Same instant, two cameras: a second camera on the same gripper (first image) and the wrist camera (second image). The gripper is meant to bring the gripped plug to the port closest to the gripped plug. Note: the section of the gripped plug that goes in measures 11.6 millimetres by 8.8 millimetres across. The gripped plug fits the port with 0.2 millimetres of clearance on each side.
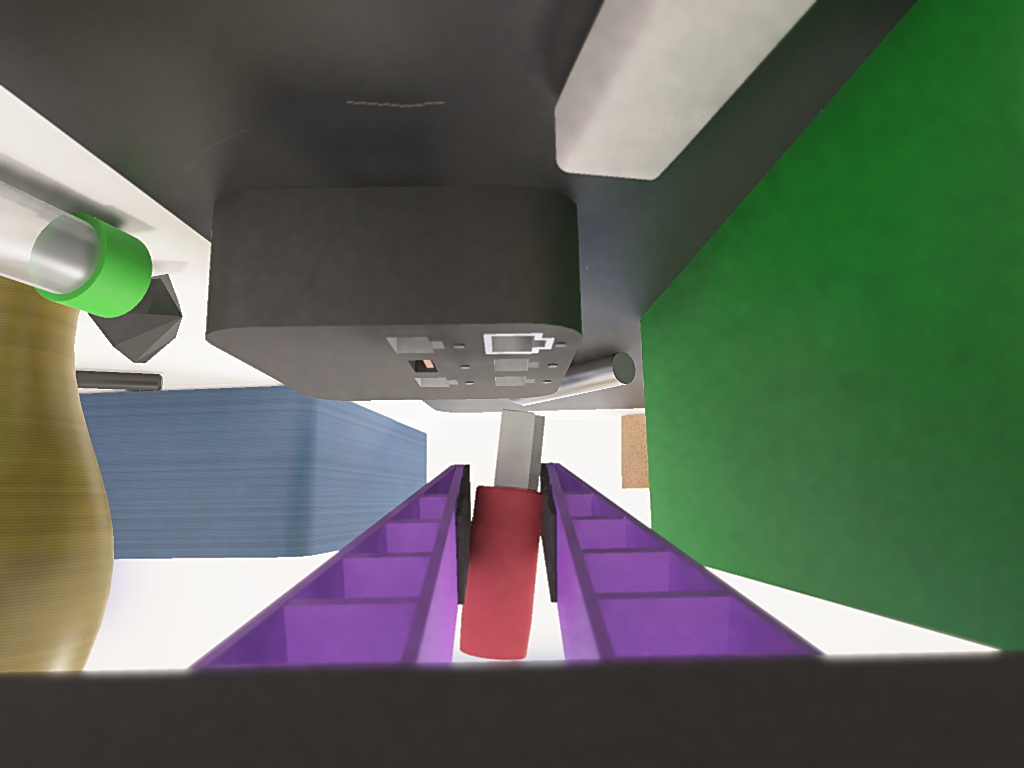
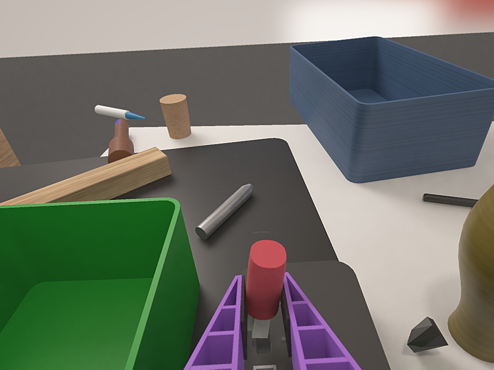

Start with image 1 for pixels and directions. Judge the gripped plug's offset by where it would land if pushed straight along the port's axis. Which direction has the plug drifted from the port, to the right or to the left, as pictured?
It has drifted to the right.

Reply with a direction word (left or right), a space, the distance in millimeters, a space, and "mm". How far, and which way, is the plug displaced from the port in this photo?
right 1.2 mm

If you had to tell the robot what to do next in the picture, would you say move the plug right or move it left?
I'd say move it left.

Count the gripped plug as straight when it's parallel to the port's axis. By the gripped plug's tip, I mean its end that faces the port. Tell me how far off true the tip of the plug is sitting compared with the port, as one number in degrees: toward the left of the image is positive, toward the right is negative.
-7°

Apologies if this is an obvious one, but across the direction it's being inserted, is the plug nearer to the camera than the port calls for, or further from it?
further
